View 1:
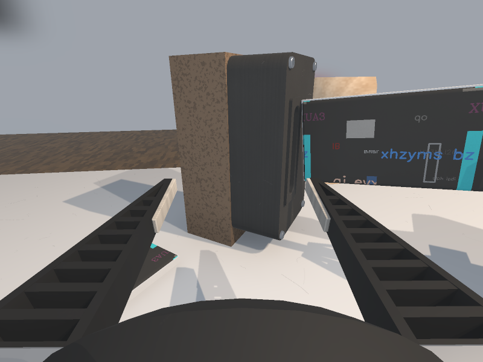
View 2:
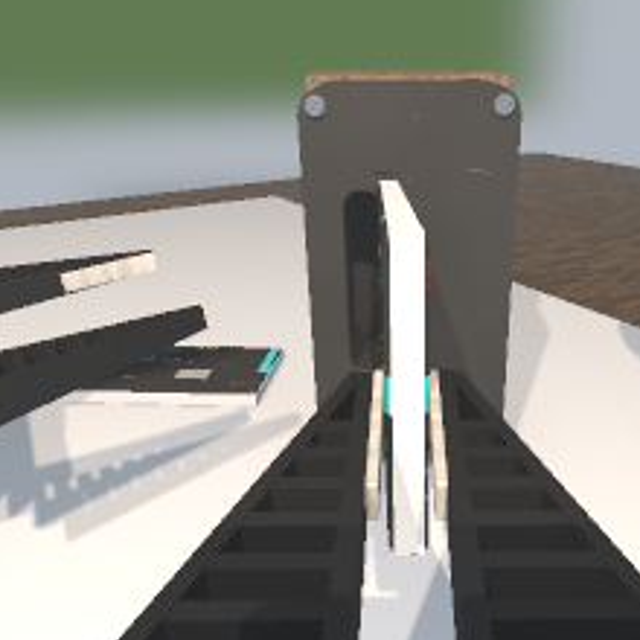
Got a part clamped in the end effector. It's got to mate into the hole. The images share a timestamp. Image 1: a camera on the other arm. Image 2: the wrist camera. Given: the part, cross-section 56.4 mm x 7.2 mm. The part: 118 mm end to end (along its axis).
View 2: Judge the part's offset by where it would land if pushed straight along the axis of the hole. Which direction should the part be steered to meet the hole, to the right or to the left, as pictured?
It should be steered to the left.

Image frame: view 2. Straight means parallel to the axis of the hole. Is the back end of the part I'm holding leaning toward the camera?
Yes.

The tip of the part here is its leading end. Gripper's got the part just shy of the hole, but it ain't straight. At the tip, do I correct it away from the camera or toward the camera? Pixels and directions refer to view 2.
Toward

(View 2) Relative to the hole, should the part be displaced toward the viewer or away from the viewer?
Away from the viewer
